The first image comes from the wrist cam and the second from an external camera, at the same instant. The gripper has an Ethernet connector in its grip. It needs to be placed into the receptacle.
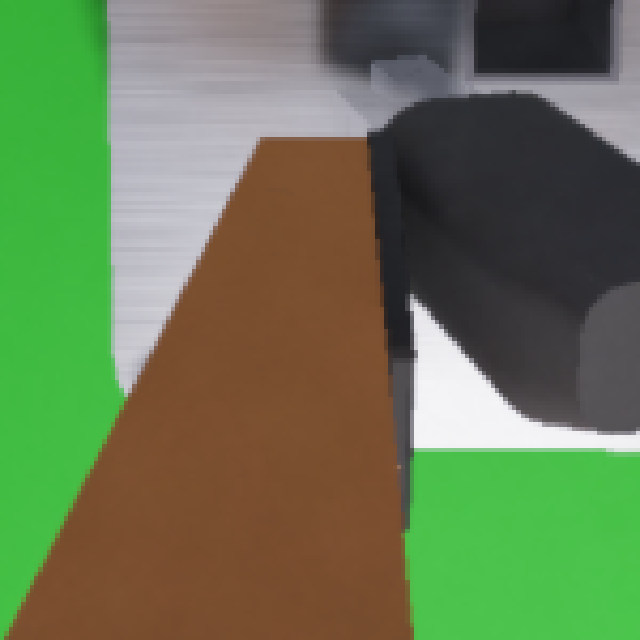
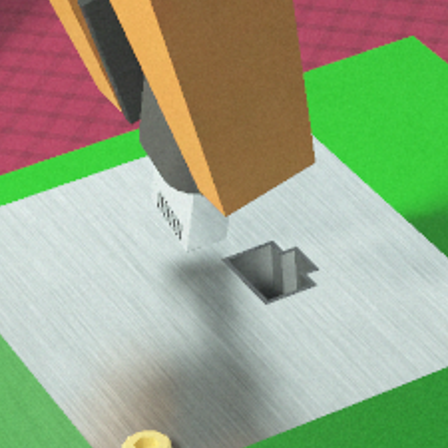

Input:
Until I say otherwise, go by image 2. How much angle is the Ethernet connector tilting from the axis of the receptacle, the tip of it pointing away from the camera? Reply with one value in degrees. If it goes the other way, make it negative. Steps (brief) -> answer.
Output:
If it were straight, the Ethernet connector would be seen about 56° from end-on
It's seen about 41° from end-on
Its back end leans 56 - 41 = 15° closer to the camera, so its tip points farther from the camera
=> 15
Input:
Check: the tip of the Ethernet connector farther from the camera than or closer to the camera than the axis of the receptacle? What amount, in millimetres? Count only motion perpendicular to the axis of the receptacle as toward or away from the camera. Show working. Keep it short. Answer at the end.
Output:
Image 2: tip at (188, 219), receptacle at (269, 272)
Image 1: tip at (396, 119), receptacle at (543, 34)
Let g be the gap along the axis, d the offset away from image 2's camera, and s the offset to the right in image 2
s ≈ -11.2 mm
In image 2 it looks 8.8 mm out along the axis: 0.82 g + 0.58 d + 0.01 s = 8.8
In image 1 it looks 0.8 mm out along the axis: 0.33 g - 0.75 d - 0.56 s = 0.8
Solving: g = 4.4 mm, d = 9.2 mm
=> farther, 9.2 mm
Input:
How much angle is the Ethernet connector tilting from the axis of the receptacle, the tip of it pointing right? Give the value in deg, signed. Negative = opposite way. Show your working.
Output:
Tip at (188, 219)
10 mm back along its center line: (193, 174)
If it were straight, that would be at (183, 162)
The difference has a component of 9.8 px right
At about 6.83 px/mm, that's 9.8 / 6.83 = 1.4 mm
Its back end leans asin(1.4 / 10) = 8° that way, so its tip points left
=> -8
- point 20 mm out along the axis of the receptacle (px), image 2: (260, 158)
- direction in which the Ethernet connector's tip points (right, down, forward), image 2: [-0.11, 0.69, 0.71]
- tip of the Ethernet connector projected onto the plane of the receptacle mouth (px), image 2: (190, 243)
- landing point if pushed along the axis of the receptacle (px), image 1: (393, 102)
